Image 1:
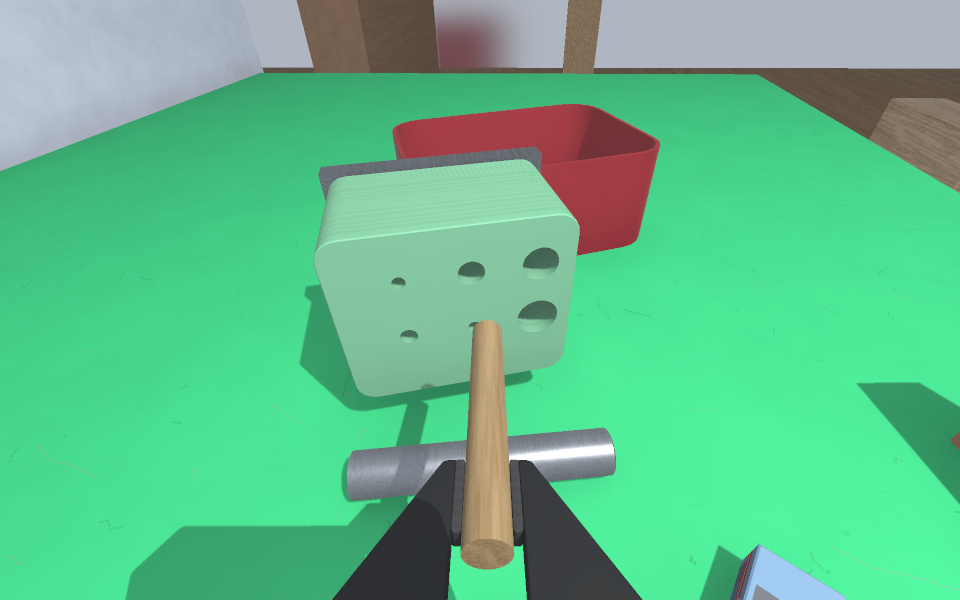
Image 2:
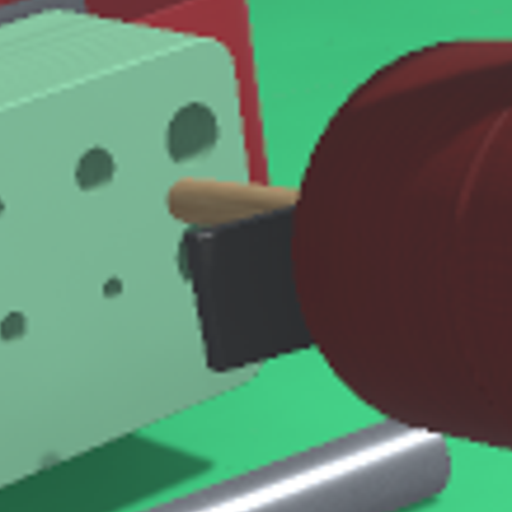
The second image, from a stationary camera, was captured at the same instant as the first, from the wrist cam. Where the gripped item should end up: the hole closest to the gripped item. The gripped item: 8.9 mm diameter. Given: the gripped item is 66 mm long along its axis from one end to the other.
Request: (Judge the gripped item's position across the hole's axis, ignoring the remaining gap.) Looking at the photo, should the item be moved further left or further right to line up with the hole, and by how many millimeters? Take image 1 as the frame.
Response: Further right, 0.6 mm

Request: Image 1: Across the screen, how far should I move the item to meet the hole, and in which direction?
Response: 0.6 mm to the right

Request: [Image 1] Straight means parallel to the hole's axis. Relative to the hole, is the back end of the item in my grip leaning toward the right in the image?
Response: No

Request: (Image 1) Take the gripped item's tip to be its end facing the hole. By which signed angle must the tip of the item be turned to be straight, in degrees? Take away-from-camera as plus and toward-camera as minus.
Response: -12°

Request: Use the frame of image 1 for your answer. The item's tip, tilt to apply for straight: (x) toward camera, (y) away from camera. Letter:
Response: x

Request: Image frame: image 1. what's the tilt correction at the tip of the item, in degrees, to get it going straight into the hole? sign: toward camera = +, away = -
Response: +12°

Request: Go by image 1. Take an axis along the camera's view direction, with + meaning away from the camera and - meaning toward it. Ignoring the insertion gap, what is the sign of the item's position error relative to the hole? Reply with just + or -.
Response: +

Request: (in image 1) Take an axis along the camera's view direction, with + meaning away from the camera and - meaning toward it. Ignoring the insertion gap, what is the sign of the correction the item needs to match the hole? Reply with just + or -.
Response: -

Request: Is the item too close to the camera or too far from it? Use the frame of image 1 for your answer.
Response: Too far
